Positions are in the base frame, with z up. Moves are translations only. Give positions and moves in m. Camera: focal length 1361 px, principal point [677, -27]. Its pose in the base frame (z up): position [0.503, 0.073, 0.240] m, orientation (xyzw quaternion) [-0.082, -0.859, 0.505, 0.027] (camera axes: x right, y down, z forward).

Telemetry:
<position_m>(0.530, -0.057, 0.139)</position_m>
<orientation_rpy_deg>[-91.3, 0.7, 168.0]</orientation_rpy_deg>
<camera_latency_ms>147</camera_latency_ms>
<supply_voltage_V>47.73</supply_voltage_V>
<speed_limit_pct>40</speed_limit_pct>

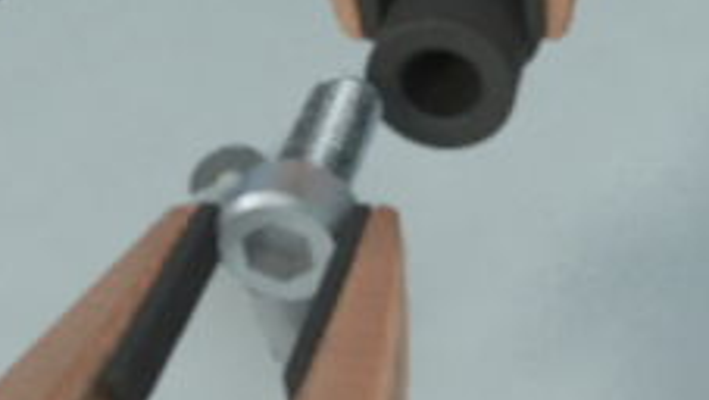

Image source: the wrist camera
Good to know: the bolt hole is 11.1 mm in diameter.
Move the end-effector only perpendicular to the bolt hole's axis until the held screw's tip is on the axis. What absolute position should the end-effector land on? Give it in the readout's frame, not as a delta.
(0.518, -0.055, 0.139)
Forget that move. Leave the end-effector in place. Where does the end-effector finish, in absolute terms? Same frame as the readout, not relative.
(0.530, -0.057, 0.139)
